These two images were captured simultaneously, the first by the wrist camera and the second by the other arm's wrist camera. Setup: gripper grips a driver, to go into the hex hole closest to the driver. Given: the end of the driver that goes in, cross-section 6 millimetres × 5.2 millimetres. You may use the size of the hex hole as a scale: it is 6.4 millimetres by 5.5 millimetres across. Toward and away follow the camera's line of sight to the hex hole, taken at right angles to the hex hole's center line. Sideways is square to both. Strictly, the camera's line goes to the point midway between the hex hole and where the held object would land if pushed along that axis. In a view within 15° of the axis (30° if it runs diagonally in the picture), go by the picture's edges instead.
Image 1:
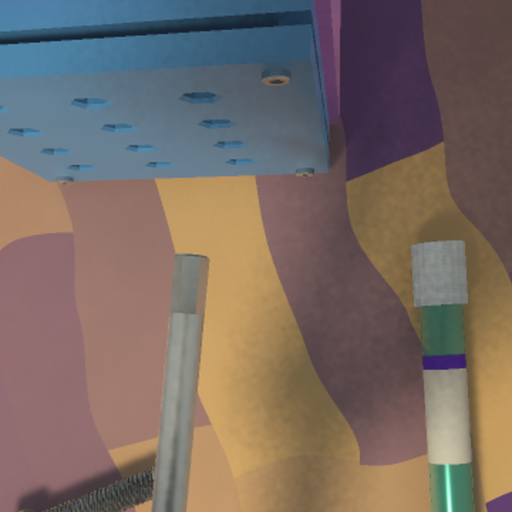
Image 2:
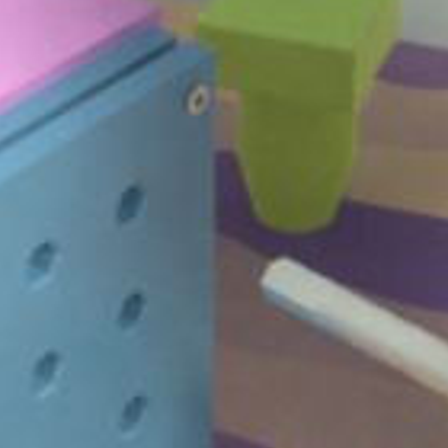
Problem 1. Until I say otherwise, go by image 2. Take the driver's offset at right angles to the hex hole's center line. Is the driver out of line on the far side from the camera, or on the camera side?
On the camera side, 1 mm.
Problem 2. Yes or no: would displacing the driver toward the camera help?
No
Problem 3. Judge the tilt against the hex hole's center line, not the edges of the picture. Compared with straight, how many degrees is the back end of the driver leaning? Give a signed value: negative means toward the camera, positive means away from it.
-4°
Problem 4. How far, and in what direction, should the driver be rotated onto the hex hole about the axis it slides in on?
10 degrees counterclockwise
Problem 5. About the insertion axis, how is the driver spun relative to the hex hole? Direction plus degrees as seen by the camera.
CW 10°
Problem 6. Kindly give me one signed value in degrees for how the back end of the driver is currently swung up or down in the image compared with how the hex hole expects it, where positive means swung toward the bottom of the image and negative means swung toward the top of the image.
+3°
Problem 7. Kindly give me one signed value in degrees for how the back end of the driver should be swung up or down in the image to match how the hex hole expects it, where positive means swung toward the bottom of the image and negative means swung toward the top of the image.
-3°
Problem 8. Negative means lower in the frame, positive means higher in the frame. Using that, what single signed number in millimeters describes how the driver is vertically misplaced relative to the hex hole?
-1 mm
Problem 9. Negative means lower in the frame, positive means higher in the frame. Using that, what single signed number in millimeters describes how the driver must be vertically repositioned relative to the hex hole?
+1 mm
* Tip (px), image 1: (192, 255)
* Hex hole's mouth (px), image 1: (200, 98)
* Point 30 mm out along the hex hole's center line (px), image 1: (199, 275)
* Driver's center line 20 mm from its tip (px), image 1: (181, 372)
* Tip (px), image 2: (273, 276)
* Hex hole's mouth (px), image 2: (132, 206)
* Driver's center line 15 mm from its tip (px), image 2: (357, 321)
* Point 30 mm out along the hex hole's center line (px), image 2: (299, 281)
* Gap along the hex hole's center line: 27 mm
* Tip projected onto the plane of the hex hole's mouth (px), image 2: (126, 209)
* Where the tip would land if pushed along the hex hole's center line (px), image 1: (193, 98)
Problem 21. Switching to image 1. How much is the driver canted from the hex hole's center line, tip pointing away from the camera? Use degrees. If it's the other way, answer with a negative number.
-1
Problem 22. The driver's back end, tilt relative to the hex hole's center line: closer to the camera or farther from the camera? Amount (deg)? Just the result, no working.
1° farther
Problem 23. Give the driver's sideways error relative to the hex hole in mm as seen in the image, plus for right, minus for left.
-1 mm
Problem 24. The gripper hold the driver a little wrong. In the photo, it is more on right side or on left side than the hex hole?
Left side
